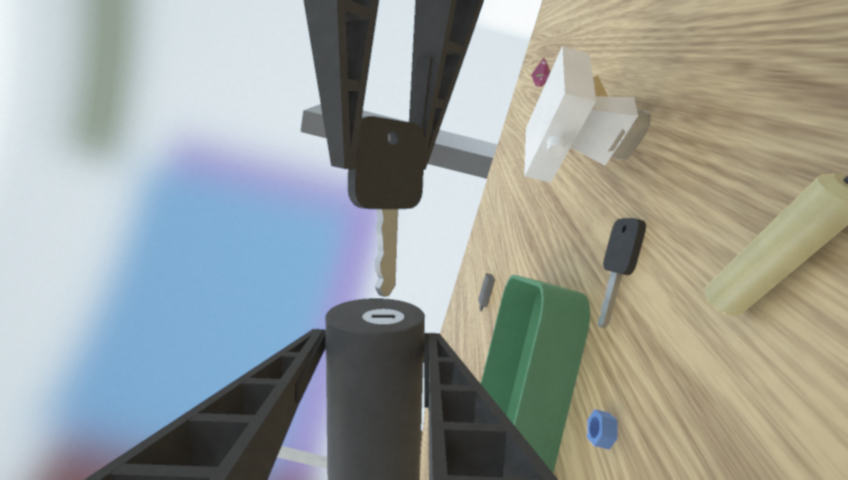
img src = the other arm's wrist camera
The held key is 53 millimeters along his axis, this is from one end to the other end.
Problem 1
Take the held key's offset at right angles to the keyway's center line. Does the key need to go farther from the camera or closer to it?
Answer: Farther from the camera, by 1.7 mm.
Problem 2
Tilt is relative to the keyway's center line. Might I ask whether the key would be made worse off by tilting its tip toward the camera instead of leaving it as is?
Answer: Yes
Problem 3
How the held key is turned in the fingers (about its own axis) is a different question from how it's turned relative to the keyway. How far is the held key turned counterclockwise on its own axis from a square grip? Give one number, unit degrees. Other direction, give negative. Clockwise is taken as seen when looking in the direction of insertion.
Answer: -8.9
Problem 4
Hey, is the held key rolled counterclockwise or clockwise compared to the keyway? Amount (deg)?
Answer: 41.6° counterclockwise
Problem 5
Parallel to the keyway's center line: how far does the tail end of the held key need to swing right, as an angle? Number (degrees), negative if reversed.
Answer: -1.1
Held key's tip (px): (383, 295)
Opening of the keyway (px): (383, 316)
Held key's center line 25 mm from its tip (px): (386, 215)
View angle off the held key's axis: 75.8°
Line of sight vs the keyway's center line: 69.2°
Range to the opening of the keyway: 14.5 cm
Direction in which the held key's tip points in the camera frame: [-0.04, 0.99, 0.12]
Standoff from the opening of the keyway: 7.4 mm
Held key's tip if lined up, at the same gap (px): (383, 294)
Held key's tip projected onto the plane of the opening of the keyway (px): (383, 318)
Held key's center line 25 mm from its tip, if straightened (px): (384, 215)
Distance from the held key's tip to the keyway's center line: 1.7 mm
